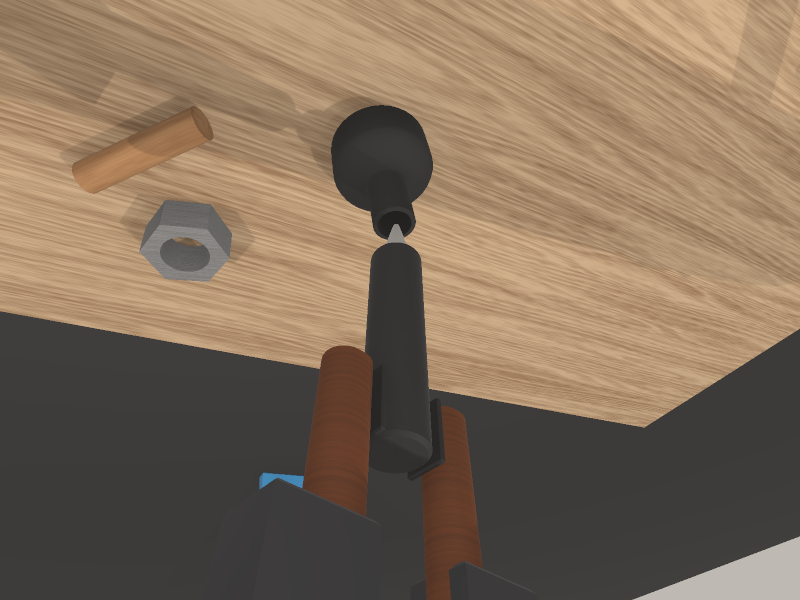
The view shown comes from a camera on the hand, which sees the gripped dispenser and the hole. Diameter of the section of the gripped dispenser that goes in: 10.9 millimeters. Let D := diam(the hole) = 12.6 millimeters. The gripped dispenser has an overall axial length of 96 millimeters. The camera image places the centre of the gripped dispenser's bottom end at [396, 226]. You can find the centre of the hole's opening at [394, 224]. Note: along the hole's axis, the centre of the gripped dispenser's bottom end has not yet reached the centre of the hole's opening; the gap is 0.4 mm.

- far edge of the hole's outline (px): [397, 237]
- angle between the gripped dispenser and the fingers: 0°
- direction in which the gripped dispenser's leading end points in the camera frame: [0.00, -0.65, 0.76]
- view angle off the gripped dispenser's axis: 33°
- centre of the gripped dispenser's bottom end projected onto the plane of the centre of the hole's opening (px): [396, 225]
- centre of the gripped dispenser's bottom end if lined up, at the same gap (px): [394, 225]
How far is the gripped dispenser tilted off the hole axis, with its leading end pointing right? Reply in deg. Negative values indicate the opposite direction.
7
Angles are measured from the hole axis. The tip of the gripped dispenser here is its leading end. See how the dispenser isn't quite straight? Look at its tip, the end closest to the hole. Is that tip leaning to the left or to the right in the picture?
Right
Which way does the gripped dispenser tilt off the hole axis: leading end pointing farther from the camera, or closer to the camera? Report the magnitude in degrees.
9° farther
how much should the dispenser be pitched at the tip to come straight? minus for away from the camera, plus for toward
+9°
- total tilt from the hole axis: 11°
